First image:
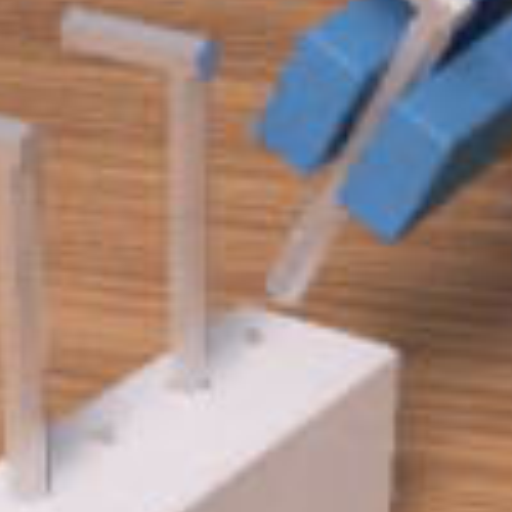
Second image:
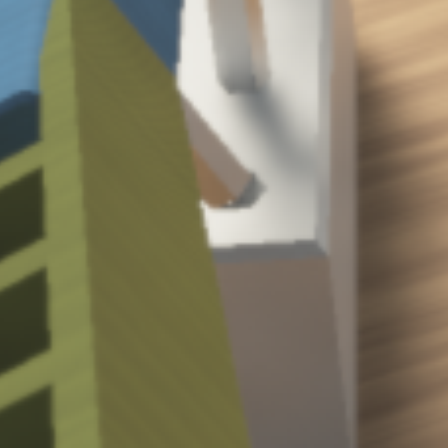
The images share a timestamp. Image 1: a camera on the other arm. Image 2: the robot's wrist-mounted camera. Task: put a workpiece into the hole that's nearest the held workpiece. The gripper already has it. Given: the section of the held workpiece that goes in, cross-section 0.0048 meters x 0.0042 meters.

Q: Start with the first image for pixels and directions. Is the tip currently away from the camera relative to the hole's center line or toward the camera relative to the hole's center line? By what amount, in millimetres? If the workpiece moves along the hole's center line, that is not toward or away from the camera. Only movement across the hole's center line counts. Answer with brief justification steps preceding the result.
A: The first image: tip at (280, 294), hole at (260, 336)
The second image: tip at (228, 190), hole at (236, 190)
Let g be the gap along the axis, d the offset away from the first image's camera, and s the offset to the right in the first image
s ≈ 2.2 mm
In the first image it looks 5.0 mm out along the axis: 0.9 g + 0.43 d = 5.0
In the second image it looks 0.1 mm out along the axis: 0.75 g - 0.6 d - 0.27 s = 0.1
Solving: g = 3.8 mm, d = 3.6 mm
Answer: Away, 3.6 mm
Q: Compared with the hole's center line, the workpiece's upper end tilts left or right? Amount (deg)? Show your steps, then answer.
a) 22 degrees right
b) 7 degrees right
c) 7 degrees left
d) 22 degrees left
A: Tip at (280, 294)
30 mm back along its center line: (389, 101)
If it were straight, that would be at (286, 43)
The difference has a component of 103.4 px right
At about 9.14 px/mm, that's 103.4 / 9.14 = 11.3 mm
Its upper end leans asin(11.3 / 30) = 22° that way, so its tip points left
Answer: a
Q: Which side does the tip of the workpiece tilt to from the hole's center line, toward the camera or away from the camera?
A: Away
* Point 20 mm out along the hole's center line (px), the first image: (263, 174)
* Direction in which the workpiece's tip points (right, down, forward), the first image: [-0.38, 0.56, 0.74]
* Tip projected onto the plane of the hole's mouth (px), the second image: (233, 226)
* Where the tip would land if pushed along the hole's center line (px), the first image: (279, 323)
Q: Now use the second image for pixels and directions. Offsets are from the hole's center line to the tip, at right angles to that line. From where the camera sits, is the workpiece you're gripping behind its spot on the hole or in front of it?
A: In front
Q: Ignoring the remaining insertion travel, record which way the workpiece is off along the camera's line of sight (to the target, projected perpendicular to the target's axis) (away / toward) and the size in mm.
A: Toward, 4.1 mm
